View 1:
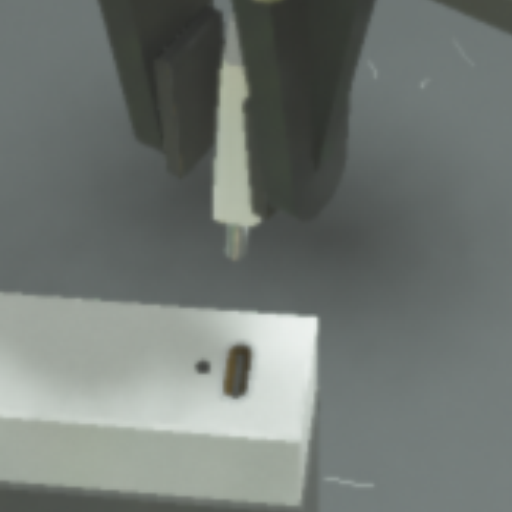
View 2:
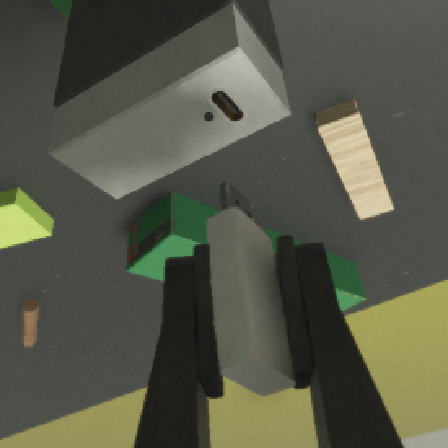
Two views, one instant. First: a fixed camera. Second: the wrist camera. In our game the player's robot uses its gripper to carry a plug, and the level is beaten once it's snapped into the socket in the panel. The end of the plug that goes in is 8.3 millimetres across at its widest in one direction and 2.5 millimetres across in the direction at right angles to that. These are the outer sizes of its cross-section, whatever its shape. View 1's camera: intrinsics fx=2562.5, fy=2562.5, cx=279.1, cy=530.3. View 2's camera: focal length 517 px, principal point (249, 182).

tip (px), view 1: (238, 236)
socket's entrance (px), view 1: (237, 371)
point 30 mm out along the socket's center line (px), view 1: (233, 206)
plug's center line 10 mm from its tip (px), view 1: (242, 174)
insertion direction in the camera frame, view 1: [0.00, 0.59, 0.81]
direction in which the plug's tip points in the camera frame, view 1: [-0.06, 0.64, 0.76]
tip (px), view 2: (234, 196)
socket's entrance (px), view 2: (227, 106)
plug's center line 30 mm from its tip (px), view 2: (259, 374)
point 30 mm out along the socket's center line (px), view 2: (243, 237)
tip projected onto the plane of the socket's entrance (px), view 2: (223, 100)
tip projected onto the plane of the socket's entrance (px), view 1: (241, 360)

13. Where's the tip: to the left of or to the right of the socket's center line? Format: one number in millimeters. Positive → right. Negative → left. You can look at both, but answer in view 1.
0.5

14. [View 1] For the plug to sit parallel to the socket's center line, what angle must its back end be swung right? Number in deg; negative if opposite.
-4

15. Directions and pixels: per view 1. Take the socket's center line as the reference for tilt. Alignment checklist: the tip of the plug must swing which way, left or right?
right

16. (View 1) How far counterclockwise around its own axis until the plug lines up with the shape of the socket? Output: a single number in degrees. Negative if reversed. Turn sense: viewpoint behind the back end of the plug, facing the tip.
0

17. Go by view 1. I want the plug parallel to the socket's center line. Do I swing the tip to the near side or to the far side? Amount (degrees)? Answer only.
far side, 4°

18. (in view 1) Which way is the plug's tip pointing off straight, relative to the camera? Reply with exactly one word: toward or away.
toward

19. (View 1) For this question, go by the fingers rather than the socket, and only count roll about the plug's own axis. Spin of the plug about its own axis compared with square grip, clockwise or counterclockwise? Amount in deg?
counterclockwise, 28°

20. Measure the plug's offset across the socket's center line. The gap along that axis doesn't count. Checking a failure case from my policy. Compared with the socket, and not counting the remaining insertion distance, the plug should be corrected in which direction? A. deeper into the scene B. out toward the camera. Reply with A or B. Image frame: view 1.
B

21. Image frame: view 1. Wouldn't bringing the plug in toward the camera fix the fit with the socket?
Yes

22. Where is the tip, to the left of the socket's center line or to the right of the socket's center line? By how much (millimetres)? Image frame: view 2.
left, 0.6 mm
